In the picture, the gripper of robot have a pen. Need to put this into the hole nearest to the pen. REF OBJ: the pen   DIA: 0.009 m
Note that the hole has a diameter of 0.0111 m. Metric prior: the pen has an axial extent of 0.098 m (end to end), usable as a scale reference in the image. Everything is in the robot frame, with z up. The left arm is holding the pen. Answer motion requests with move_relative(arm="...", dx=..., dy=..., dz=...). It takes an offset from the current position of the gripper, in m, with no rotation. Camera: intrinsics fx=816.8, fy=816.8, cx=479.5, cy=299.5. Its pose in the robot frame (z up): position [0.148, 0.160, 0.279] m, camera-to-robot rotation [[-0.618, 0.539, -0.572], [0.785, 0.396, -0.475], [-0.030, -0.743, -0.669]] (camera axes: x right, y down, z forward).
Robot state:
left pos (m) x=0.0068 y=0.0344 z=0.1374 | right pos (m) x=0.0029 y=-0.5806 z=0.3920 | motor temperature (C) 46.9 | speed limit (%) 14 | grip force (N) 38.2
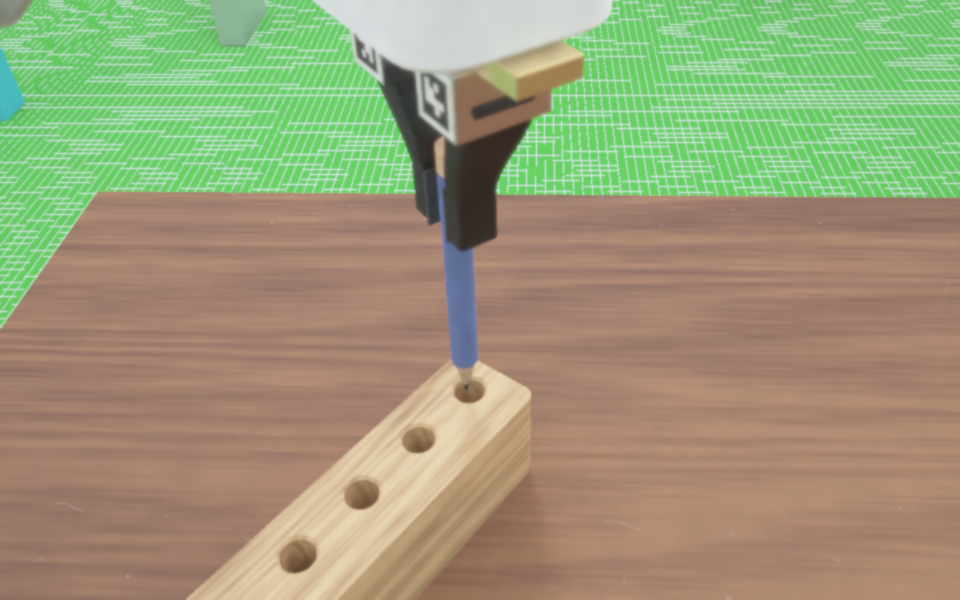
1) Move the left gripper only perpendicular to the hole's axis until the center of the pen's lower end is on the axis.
move_relative(arm="left", dx=-0.0009, dy=0.0004, dz=0.0000)
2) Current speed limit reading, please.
14%
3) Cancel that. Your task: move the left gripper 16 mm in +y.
move_relative(arm="left", dx=0.0000, dy=0.0160, dz=0.0000)
